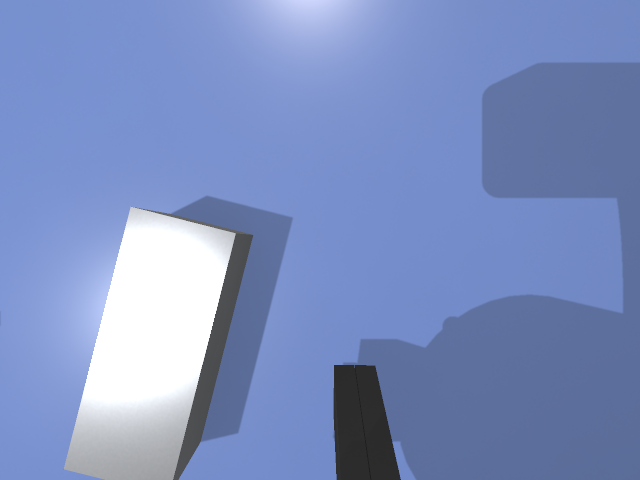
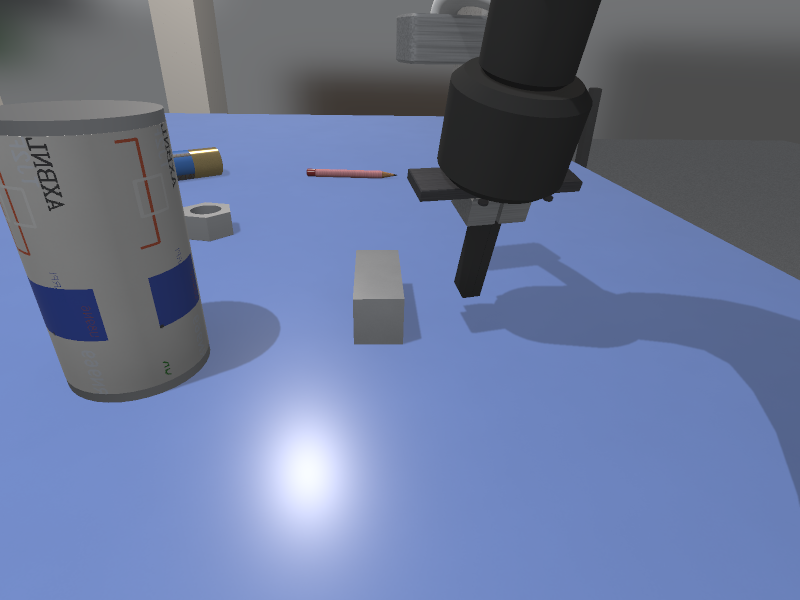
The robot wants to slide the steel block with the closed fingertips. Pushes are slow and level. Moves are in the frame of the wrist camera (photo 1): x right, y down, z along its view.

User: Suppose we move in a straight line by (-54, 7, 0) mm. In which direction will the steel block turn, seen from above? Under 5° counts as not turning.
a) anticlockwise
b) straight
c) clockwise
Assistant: c

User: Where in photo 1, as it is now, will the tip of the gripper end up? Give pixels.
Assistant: (161, 412)

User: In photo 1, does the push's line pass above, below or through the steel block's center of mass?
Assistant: Below it
